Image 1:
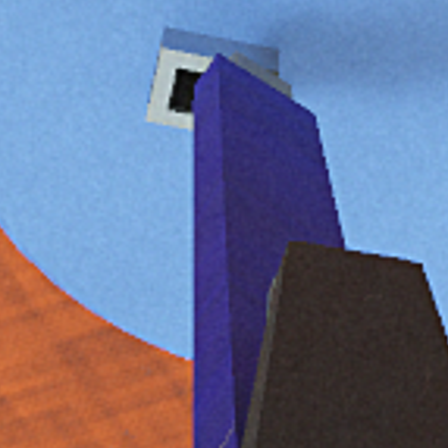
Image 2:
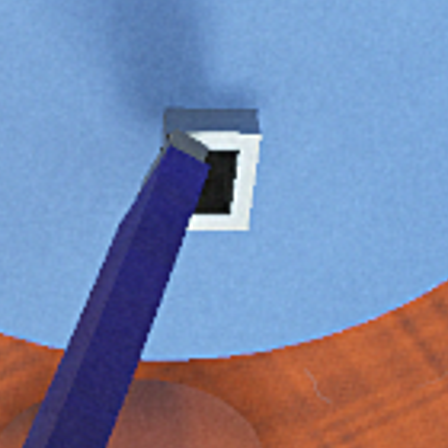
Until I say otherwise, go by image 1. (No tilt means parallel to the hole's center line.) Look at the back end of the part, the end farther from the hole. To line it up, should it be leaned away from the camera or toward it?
Away

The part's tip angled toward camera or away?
away

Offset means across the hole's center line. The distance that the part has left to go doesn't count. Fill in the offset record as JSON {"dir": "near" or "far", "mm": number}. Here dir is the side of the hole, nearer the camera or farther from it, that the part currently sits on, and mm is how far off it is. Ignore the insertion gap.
{"dir": "near", "mm": 2.3}

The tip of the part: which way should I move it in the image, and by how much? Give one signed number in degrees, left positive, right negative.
-2°

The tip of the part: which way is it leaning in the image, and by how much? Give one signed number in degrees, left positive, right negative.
2°

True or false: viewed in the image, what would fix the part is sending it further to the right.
False

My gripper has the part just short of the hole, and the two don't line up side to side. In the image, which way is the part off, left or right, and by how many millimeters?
Right, 3.4 mm

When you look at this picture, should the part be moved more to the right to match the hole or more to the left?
left

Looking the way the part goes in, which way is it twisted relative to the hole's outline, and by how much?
Clockwise, 21°
